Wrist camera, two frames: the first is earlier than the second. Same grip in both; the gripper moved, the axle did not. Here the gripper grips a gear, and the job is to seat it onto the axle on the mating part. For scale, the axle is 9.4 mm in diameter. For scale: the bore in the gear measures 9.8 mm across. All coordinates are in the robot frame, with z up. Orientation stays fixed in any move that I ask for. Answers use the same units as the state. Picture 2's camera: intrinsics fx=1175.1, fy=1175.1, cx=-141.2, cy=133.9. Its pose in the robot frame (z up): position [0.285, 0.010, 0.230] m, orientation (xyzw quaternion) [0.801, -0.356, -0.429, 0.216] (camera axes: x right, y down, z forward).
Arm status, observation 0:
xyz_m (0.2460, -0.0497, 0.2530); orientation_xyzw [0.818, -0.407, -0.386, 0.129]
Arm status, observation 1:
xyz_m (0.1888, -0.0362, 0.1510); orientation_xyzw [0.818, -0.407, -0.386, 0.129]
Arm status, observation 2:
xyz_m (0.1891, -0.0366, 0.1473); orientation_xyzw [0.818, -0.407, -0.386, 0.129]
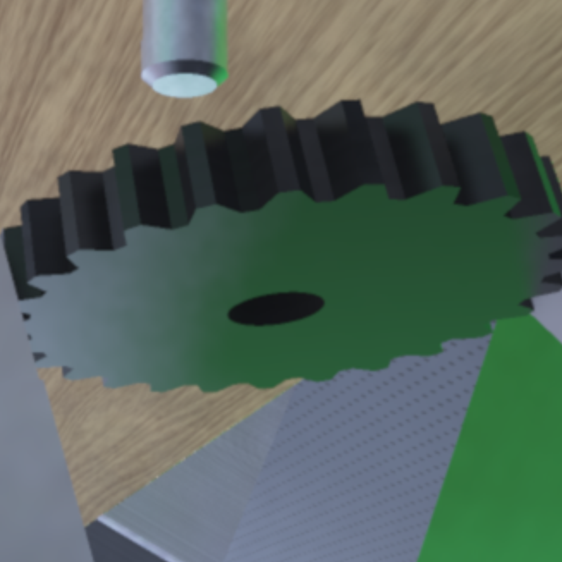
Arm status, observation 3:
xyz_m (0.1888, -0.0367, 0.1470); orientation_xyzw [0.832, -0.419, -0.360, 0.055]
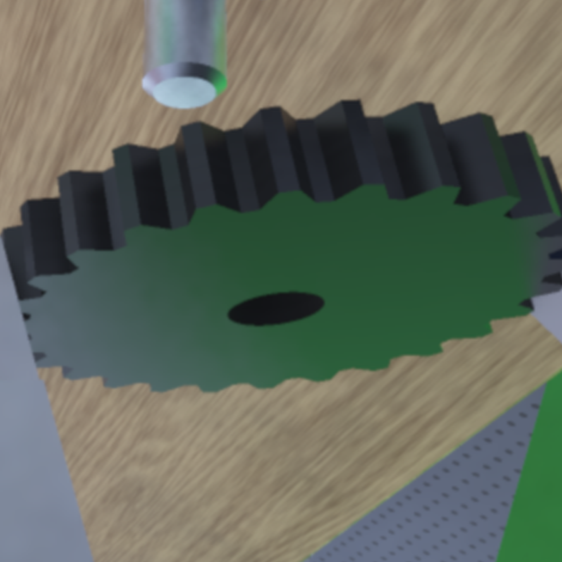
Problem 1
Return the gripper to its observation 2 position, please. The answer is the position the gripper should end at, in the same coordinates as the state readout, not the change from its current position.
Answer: (0.1891, -0.0366, 0.1473)
